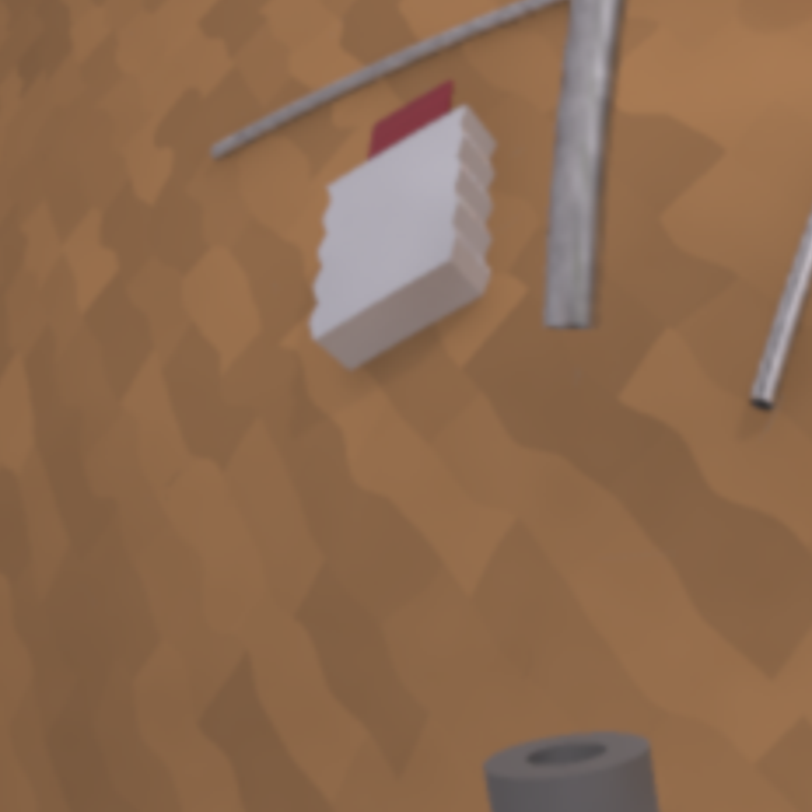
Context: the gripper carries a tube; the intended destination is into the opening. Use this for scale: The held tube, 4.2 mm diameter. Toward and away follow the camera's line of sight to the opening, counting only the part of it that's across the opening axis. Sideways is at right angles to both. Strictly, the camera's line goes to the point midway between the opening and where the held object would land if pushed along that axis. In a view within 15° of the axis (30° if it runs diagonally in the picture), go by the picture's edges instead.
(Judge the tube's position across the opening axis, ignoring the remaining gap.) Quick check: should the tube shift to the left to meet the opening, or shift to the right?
It should shift to the left.
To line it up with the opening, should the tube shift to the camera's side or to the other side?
the camera's side
